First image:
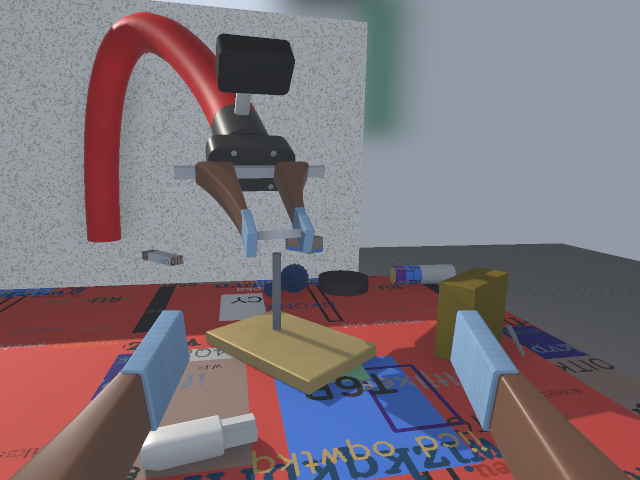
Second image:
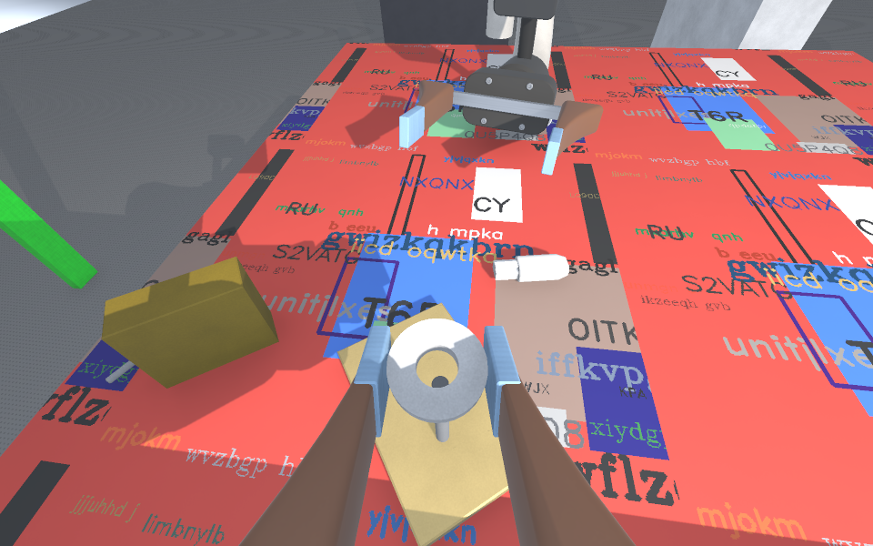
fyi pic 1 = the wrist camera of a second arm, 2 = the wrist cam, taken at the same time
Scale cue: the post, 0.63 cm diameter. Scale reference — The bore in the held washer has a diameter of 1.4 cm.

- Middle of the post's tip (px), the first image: (276, 253)
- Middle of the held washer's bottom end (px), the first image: (277, 238)
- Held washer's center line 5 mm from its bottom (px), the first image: (277, 231)
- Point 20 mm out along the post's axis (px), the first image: (276, 224)
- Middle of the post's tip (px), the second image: (440, 383)
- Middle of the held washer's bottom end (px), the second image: (437, 370)
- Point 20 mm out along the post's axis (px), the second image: (439, 356)
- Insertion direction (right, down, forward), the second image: [0.03, 0.67, 0.74]
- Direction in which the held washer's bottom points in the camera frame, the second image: [0.00, 0.53, 0.85]
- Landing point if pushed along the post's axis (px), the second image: (437, 383)
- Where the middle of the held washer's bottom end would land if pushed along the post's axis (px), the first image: (277, 252)

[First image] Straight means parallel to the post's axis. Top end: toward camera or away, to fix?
toward

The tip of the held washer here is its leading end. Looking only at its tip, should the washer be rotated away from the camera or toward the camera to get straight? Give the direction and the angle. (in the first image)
Away from the camera, 10°

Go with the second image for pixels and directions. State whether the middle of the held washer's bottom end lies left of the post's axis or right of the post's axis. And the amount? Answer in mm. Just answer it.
0.8 mm left

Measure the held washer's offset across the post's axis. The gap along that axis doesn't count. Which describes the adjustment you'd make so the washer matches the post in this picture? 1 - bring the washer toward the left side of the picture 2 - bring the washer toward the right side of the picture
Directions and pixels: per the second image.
2
